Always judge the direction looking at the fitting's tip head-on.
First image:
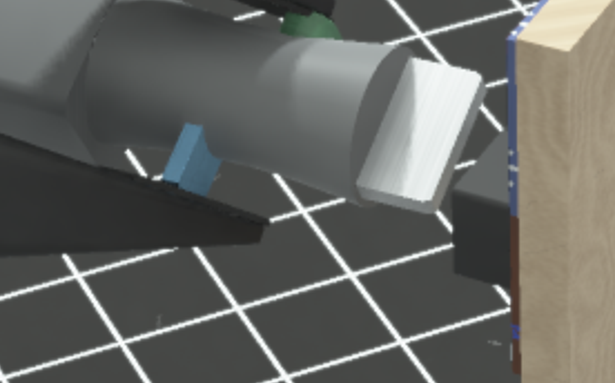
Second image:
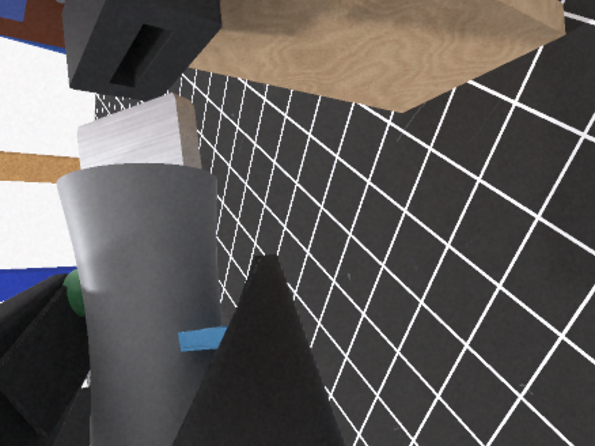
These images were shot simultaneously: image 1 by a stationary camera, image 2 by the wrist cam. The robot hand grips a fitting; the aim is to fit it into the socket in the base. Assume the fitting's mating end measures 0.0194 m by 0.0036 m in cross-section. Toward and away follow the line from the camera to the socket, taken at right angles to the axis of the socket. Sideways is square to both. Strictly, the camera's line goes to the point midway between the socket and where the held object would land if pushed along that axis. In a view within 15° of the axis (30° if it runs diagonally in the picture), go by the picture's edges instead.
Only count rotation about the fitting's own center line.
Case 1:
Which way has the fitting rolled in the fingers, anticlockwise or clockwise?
Clockwise
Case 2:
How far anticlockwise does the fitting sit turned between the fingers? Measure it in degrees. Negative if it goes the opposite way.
-19
